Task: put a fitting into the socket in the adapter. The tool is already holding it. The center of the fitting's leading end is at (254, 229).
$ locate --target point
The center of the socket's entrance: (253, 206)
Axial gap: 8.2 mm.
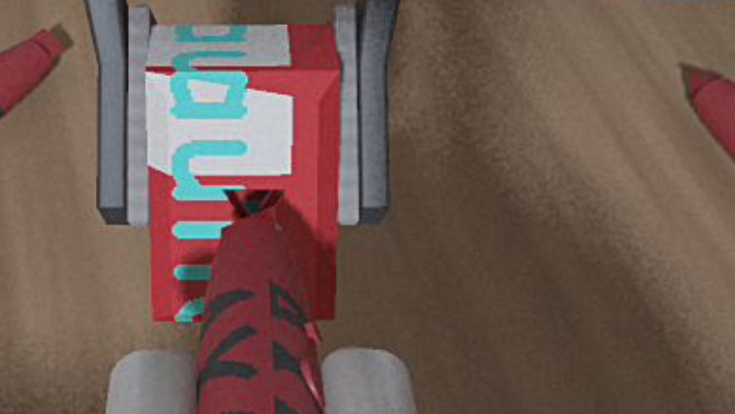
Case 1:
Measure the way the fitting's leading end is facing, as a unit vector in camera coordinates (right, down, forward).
[0.01, -0.33, 0.95]
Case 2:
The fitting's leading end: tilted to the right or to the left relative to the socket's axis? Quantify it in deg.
0°
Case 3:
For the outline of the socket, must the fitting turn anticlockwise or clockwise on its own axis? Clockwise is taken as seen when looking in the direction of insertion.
Clockwise
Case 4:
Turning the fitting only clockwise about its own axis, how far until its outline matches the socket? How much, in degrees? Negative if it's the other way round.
25
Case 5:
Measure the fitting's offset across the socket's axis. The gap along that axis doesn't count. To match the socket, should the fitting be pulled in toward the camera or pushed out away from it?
Pushed out
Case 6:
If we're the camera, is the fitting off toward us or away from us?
toward us
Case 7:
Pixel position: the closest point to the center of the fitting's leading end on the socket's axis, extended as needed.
(254, 244)
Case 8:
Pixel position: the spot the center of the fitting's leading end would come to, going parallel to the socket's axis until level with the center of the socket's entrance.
(253, 192)
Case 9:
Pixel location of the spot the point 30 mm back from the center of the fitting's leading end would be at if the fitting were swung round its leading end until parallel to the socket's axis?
(259, 405)
